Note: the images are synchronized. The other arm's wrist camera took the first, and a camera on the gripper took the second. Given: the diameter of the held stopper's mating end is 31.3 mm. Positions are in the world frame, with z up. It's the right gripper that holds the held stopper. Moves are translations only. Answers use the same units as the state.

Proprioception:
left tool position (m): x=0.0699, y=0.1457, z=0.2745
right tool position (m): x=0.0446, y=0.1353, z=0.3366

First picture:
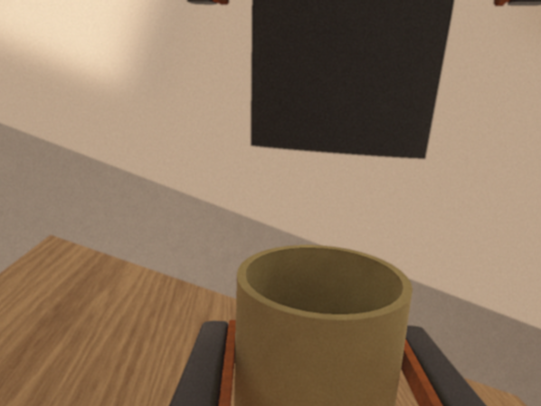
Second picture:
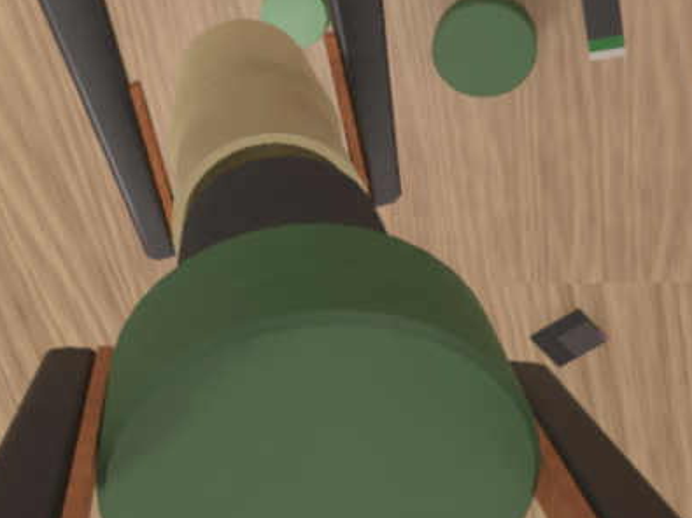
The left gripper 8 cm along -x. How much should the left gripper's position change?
x=-0.0800, y=0.0000, z=0.0000
